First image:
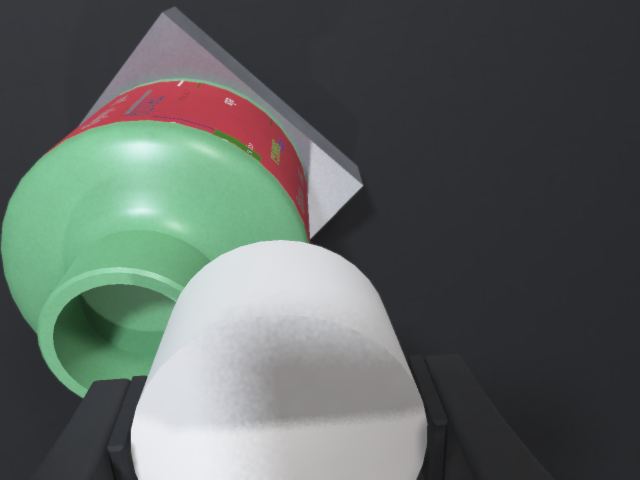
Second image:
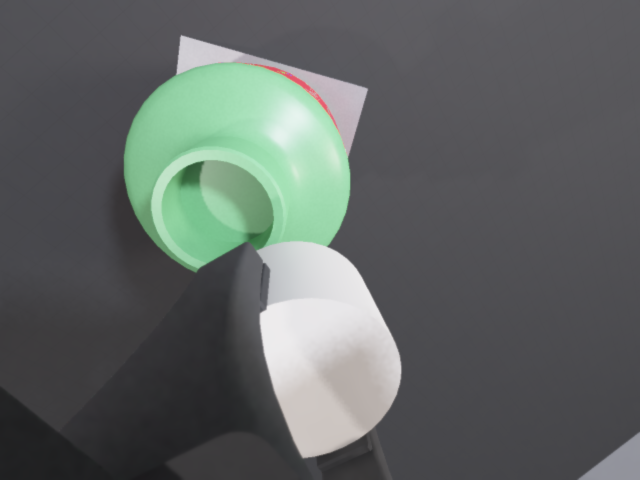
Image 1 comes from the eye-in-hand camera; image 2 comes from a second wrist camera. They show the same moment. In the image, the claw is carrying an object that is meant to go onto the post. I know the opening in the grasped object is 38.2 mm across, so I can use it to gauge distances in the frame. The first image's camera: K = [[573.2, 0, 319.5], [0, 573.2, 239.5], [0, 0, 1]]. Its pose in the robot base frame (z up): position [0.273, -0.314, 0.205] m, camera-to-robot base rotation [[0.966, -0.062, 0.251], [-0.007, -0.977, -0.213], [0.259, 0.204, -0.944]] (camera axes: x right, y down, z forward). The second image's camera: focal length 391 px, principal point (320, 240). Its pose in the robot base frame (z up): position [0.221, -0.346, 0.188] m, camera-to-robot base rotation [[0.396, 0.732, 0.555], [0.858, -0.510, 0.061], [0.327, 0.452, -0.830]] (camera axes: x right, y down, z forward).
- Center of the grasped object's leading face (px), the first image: (280, 343)
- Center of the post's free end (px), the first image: (129, 347)
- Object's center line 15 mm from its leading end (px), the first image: (281, 390)
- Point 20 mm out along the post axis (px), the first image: (99, 418)
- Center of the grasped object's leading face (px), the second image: (293, 310)
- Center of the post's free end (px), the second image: (218, 215)
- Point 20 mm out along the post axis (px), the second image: (197, 246)
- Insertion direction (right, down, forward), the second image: [-0.01, -0.40, 0.92]
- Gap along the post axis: 8.7 mm
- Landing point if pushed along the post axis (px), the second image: (295, 293)
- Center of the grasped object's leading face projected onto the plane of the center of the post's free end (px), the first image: (281, 316)
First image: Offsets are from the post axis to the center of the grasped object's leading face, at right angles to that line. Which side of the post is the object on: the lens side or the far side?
the lens side
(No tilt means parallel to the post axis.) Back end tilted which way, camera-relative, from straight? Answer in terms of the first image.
Toward the camera.
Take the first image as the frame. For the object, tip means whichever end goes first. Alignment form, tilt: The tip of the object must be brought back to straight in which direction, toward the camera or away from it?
The tip must be brought back 8° toward the camera.
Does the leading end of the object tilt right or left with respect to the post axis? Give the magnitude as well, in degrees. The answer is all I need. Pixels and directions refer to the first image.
0°
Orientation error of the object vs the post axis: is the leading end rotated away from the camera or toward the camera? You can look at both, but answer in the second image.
Away
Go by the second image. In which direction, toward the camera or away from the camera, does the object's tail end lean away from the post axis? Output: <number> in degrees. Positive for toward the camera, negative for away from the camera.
+4
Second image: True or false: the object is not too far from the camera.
False
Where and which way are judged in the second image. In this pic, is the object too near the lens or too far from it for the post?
Too far
